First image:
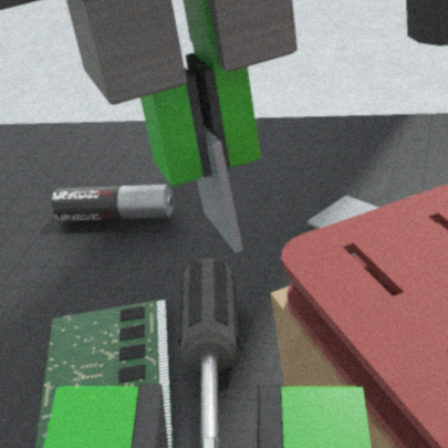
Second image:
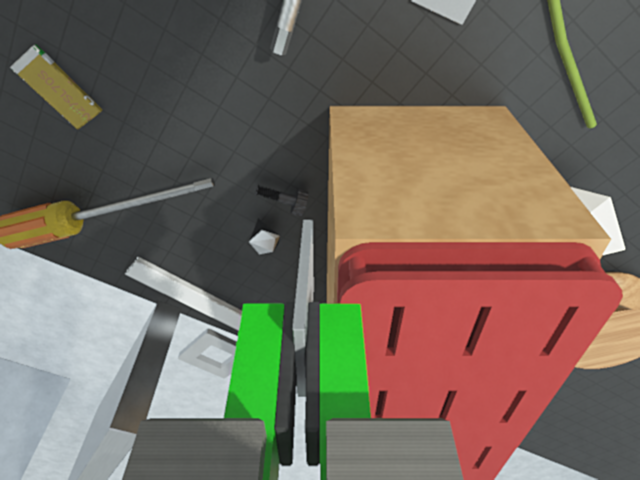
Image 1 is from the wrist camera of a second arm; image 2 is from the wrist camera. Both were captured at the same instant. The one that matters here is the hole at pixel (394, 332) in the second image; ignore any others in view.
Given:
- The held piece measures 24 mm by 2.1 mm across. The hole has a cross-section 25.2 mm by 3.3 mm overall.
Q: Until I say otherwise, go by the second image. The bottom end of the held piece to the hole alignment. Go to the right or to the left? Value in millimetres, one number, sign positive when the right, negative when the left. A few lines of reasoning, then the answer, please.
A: Leading end at [308, 256], hole at [394, 332]
Gap along the axis ≈ 1.9 mm
Pushed straight in, it lands at [309, 251]
Its miss has a component of 77.6 px to the left
Scale that way ≈ 3.5 px/mm
Offset = 77.6 / 3.5 = 22.2 mm
Final answer: 22.2
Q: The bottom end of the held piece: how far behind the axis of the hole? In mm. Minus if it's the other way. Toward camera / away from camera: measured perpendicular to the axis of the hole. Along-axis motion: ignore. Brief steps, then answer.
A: The second image: leading end at [308, 256], hole at [394, 332]
The first image: leading end at [223, 231], hole at [372, 268]
Let g be the gap along the axis, d the offset away from the second image's camera, and s the offset to the right in the second image
s ≈ -22.2 mm
In the second image it looks -21.6 mm out along the axis: 0.81 g + 0.58 d + 0.06 s = -21.6
In the first image it looks 12.4 mm out along the axis: 0.81 g - 0.48 d + 0.32 s = 12.4
Solving: g = 1.8 mm, d = -37.5 mm
Final answer: -37.5
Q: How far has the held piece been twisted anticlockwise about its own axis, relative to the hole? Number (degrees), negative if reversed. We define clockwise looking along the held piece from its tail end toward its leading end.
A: 0
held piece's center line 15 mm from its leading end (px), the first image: [212, 184]
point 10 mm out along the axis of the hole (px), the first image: [369, 234]
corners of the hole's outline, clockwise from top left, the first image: [342, 246], [353, 242], [404, 292], [392, 296]
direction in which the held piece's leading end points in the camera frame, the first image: [0.16, 0.81, 0.57]
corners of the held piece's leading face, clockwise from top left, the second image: [303, 219], [312, 219], [313, 288], [305, 288]
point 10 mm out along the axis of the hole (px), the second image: [399, 360]
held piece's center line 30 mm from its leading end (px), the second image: [301, 358]
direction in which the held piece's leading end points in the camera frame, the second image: [0.03, -0.66, 0.75]
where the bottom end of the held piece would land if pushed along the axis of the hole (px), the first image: [224, 237]
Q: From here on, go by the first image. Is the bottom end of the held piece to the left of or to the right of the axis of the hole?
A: left
